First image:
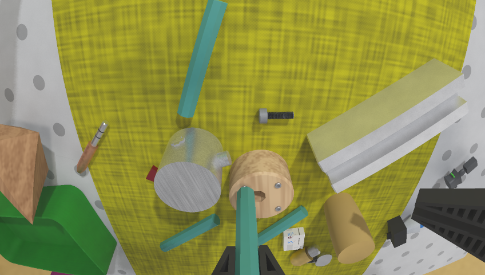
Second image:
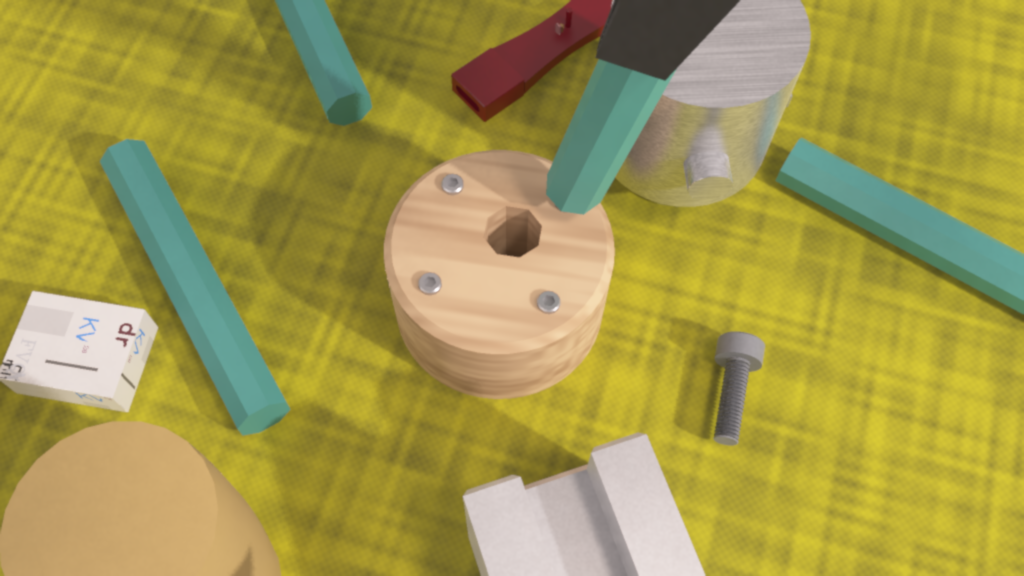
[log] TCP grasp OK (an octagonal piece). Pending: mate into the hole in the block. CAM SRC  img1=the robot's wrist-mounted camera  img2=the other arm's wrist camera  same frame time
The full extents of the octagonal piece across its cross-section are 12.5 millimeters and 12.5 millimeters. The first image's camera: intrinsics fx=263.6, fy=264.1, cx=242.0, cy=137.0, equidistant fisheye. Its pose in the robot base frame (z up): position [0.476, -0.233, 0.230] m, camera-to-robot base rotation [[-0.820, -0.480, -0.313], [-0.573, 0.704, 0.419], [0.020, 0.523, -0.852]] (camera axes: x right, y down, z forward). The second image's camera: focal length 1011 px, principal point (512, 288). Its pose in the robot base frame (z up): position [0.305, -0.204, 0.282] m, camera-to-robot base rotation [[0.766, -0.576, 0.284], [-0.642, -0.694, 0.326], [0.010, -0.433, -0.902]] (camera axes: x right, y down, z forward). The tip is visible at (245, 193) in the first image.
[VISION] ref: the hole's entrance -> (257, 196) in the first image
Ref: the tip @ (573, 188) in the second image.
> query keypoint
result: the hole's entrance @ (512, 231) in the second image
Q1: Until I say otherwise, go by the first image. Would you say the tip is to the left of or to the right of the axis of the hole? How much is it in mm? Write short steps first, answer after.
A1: Tip at (245, 193), hole at (257, 196)
Gap along the axis ≈ 8.4 mm
Pushed straight in, it lands at (245, 186)
Its miss has a component of 11.3 px to the left
Scale that way ≈ 1.27 px/mm
Offset = 11.3 / 1.27 = 8.9 mm
=> 8.9 mm left
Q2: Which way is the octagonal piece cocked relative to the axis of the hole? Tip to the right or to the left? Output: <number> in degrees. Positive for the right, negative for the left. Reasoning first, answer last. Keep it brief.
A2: Tip at (245, 193)
50 mm back along its center line: (246, 239)
If it were straight, that would be at (248, 249)
The difference has a component of 0.3 px to the left
At about 1.67 px/mm, that's 0.3 / 1.67 = 0.2 mm
Its tail end leans asin(0.2 / 50) = 0° that way
=> 0
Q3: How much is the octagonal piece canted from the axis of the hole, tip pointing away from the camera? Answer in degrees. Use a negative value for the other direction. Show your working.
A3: If it were straight, the octagonal piece would be seen about 44° from end-on
It's seen about 33° from end-on
Its tail end leans 44 - 33 = 11° nearer to the camera, so its tip points further from the camera
=> 11
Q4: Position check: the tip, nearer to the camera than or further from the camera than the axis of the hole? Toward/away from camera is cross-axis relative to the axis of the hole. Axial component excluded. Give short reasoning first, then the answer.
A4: The first image: tip at (245, 193), hole at (257, 196)
The second image: tip at (573, 188), hole at (512, 231)
Let g be the gap along the axis, d the offset away from the first image's camera, and s the offset to the right in the first image
s ≈ -8.9 mm
In the first image it looks -2.9 mm out along the axis: 0.7 g + 0.71 d + 0.02 s = -2.9
In the second image it looks 13.5 mm across the axis (right is positive): -0.99 d - 0.17 s = 13.5
Solving: g = 8.4 mm, d = -12.1 mm
=> nearer
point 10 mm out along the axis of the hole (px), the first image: (258, 205)
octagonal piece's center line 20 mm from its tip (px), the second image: (597, 142)
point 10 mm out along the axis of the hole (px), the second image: (513, 209)
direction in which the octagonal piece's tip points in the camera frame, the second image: [-0.19, 0.40, 0.90]
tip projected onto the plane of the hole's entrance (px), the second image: (571, 207)
